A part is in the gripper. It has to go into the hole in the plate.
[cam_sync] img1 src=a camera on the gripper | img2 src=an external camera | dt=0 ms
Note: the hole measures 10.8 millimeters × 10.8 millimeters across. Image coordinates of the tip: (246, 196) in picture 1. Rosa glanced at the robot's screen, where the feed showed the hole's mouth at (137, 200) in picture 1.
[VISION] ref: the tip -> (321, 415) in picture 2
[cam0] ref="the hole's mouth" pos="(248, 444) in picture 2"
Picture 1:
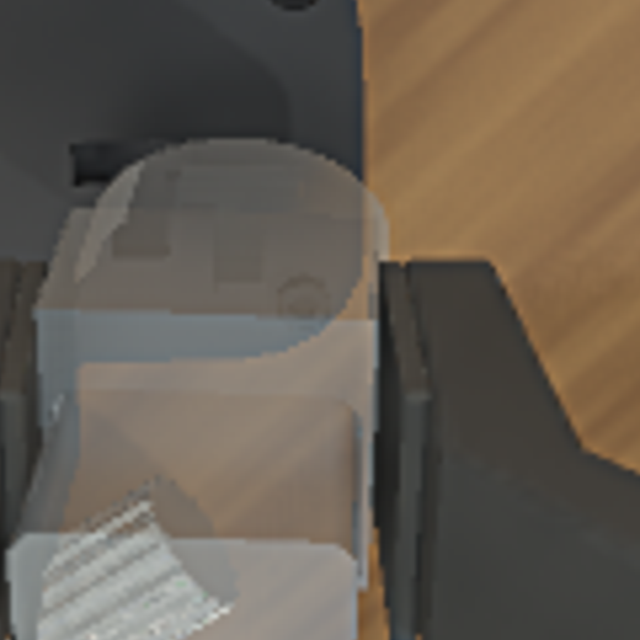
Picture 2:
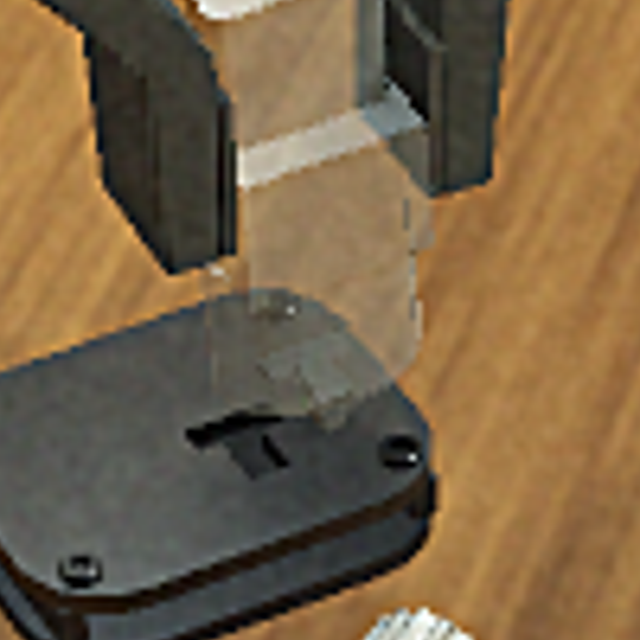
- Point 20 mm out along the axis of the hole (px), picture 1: (123, 298)
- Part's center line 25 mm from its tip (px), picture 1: (226, 324)
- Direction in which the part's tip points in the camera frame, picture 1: [0.07, -0.48, 0.88]
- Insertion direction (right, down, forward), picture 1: [0.02, -0.48, 0.88]
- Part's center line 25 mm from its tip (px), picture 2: (306, 243)
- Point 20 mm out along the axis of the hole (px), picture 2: (243, 304)
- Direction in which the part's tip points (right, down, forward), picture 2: [0.02, 0.68, 0.74]
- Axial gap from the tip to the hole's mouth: 0.0003 m
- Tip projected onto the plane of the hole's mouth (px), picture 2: (321, 417)
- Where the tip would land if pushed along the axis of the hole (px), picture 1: (246, 195)
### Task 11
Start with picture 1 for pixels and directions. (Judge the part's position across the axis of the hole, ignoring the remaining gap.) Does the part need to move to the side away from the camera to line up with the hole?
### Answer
Yes
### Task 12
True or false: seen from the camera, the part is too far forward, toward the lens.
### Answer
True
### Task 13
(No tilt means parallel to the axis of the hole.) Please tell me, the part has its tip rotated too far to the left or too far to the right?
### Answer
Too far to the right.
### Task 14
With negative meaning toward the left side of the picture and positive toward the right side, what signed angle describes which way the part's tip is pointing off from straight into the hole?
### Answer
+3°
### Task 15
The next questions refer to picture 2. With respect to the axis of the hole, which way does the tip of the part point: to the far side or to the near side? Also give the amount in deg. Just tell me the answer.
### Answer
1 degree to the far side
